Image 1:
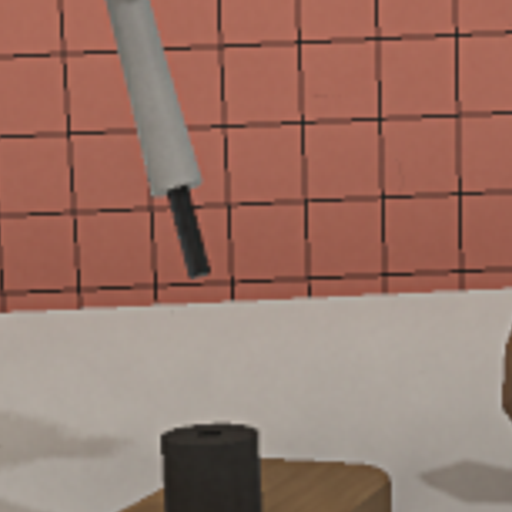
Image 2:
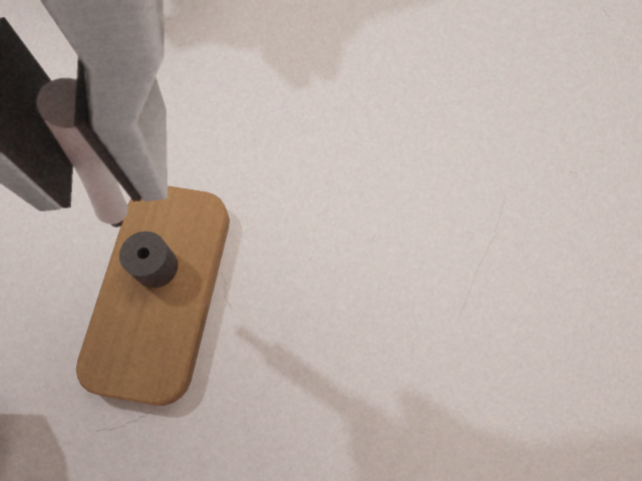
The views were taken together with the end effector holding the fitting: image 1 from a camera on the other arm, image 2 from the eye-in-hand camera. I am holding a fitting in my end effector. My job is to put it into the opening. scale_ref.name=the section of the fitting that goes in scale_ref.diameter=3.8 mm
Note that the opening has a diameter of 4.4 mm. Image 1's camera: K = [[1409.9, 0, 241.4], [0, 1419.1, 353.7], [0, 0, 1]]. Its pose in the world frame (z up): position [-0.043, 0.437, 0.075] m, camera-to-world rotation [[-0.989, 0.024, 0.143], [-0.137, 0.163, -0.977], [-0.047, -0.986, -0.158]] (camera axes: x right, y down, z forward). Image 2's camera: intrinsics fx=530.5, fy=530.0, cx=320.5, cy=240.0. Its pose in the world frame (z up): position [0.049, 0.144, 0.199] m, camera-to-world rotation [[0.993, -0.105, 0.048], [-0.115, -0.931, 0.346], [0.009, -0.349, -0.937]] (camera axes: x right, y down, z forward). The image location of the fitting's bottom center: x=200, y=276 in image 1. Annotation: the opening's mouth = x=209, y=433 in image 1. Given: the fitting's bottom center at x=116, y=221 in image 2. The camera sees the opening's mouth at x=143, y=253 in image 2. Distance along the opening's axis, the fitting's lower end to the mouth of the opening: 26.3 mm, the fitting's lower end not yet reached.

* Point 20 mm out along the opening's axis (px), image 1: x=203, y=313
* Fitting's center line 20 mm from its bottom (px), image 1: x=169, y=157
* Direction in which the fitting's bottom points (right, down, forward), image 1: [0.26, 0.97, -0.05]
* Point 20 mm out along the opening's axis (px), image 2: x=123, y=232
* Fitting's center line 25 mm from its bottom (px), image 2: x=106, y=198
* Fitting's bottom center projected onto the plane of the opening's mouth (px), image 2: x=143, y=250
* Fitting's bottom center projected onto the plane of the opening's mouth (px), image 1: x=208, y=435
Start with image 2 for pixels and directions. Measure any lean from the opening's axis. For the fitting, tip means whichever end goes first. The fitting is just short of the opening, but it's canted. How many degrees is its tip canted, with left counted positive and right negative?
+15°
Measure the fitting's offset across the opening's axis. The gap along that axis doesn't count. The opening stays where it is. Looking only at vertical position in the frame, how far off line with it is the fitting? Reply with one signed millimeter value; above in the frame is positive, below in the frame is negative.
+1 mm
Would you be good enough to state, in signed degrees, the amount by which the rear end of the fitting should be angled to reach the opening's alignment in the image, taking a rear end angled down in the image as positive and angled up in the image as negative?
-8°
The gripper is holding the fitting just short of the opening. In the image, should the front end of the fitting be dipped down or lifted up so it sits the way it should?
down
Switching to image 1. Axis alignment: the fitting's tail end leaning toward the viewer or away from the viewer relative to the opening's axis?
Away
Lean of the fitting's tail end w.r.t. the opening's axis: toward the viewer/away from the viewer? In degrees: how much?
12 deg away
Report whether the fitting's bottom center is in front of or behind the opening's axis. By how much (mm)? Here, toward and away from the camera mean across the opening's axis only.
1 mm in front
